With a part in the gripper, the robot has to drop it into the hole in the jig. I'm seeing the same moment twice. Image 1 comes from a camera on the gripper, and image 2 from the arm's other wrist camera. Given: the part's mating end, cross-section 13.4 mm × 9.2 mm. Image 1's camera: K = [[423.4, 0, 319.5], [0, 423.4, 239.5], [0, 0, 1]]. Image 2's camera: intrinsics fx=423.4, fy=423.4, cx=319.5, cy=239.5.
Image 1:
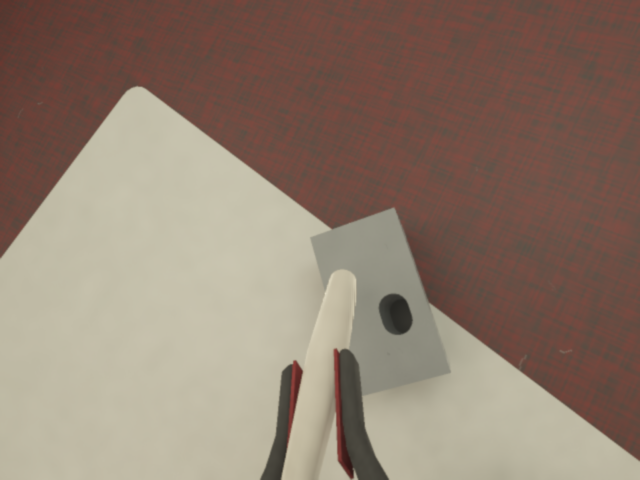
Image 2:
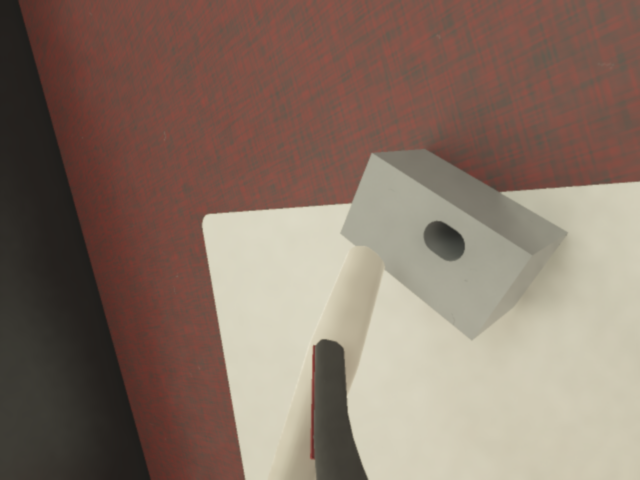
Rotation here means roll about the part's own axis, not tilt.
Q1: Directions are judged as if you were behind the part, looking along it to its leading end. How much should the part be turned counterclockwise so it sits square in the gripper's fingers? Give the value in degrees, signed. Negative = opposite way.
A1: 17

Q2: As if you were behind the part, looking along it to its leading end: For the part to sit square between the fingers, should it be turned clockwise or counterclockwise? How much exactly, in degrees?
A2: counterclockwise, 17 degrees

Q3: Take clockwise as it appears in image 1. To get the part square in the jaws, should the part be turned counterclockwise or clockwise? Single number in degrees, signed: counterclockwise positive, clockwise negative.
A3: 17
